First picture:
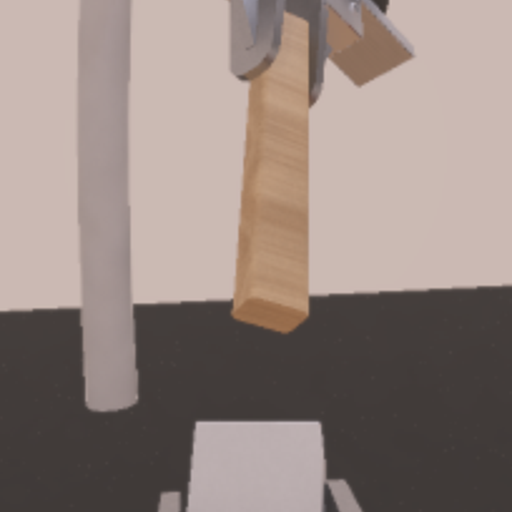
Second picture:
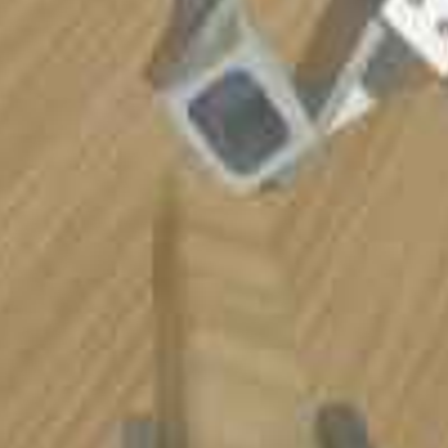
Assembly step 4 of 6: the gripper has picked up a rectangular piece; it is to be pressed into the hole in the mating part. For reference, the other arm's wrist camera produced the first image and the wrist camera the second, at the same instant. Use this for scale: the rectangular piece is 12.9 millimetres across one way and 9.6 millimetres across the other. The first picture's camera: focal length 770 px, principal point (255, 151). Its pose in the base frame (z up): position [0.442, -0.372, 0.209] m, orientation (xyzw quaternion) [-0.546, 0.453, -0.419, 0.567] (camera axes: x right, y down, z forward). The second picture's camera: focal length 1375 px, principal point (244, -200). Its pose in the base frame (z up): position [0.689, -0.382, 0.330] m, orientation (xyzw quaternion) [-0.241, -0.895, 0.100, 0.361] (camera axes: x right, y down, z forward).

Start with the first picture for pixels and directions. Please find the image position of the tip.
(270, 315)
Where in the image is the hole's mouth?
(262, 440)
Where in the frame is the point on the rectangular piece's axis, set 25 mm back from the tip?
(274, 210)
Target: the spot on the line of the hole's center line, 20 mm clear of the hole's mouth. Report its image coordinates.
(267, 327)
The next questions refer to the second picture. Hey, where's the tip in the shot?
(206, 217)
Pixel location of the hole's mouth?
(239, 123)
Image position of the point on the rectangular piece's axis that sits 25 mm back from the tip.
(216, 291)
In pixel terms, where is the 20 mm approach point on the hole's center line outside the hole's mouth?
(249, 162)
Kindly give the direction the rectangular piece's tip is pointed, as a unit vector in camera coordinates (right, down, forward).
[-0.07, -0.03, 1.00]
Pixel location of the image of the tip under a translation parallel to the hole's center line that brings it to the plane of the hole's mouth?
(198, 158)
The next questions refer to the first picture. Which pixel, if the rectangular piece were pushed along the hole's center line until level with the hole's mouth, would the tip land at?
(264, 458)
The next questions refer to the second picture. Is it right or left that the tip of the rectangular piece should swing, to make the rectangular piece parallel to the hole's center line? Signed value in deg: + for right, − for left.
0
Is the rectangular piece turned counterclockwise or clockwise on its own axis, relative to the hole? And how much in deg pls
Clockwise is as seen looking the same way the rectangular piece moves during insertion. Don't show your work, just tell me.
33 degrees counterclockwise
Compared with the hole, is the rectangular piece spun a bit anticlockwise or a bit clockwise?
anticlockwise
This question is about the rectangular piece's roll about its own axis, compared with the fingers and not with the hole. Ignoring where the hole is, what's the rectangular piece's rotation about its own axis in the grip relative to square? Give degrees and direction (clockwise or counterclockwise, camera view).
22° clockwise
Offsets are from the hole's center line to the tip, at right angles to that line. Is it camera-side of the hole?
No.
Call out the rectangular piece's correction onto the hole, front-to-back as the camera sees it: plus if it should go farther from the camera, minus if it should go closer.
-4 mm
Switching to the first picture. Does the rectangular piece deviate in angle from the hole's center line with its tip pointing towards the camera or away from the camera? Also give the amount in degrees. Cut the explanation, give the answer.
0 degrees
